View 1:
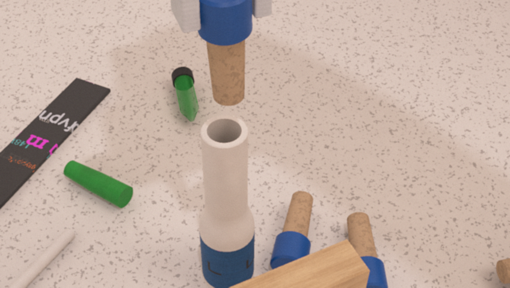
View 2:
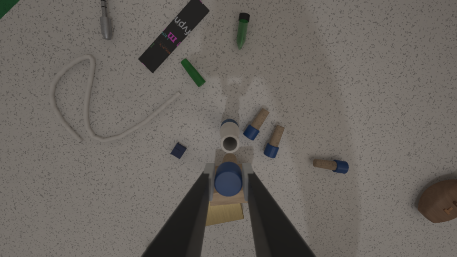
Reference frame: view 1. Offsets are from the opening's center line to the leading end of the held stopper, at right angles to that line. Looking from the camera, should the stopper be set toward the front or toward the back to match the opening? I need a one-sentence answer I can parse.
It should be set toward the back.

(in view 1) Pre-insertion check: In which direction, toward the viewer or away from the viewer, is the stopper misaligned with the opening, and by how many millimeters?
Toward the viewer, 7.4 mm

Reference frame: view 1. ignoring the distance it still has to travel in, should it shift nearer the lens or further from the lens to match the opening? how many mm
further from the lens, 7.4 mm

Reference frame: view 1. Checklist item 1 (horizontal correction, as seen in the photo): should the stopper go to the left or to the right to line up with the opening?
Left
